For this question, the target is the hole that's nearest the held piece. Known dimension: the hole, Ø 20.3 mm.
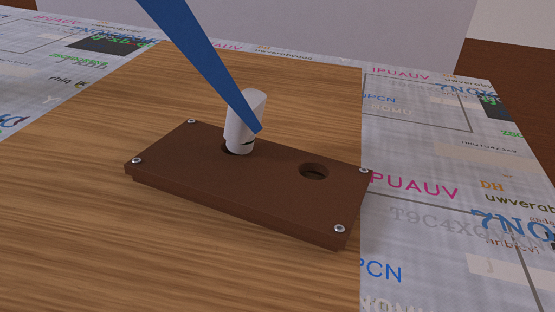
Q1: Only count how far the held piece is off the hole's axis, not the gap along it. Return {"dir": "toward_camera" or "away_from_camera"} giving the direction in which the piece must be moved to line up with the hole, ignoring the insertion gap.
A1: {"dir": "away_from_camera"}
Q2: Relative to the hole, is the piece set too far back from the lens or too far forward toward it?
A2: Too far forward toward the lens, 5 mm.
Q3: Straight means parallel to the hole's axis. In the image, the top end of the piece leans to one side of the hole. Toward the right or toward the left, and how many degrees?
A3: Toward the right, 7°
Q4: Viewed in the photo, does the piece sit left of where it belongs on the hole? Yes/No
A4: No
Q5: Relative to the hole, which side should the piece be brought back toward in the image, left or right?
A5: Left
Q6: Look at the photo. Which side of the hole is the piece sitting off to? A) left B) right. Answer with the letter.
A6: B
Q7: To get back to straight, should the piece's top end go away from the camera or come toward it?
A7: Away
